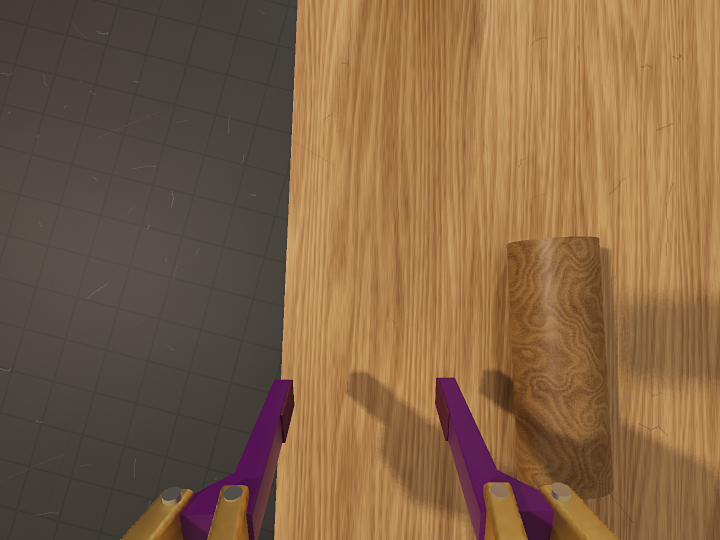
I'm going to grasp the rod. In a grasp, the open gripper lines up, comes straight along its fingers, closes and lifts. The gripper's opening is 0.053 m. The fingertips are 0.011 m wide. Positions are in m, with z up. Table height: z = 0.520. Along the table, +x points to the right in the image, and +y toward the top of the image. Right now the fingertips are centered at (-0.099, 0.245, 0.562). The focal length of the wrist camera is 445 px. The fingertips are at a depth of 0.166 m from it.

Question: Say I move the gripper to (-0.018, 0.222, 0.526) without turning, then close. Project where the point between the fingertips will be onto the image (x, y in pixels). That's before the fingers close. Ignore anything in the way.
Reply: (545, 427)

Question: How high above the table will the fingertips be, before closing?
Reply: 0.006 m

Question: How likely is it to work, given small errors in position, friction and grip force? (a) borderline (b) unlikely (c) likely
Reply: c

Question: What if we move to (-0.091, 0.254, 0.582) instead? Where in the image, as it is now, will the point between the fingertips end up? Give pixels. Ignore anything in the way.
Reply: (390, 379)
